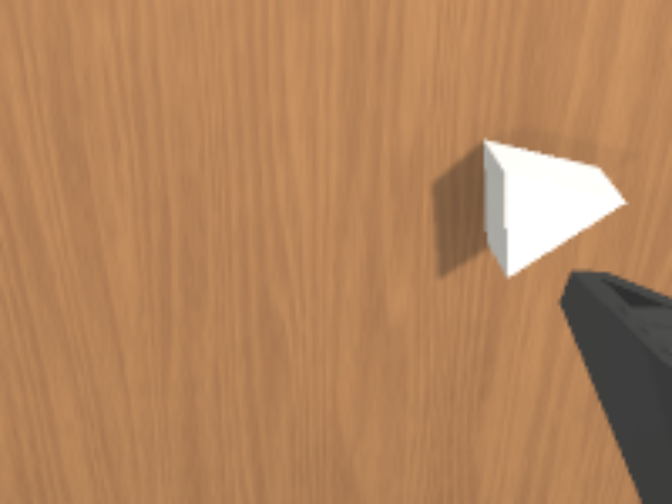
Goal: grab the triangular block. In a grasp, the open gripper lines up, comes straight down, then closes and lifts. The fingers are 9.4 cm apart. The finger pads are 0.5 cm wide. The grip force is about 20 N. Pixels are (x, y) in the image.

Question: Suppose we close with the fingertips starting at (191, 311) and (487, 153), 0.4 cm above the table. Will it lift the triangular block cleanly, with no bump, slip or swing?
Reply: No.
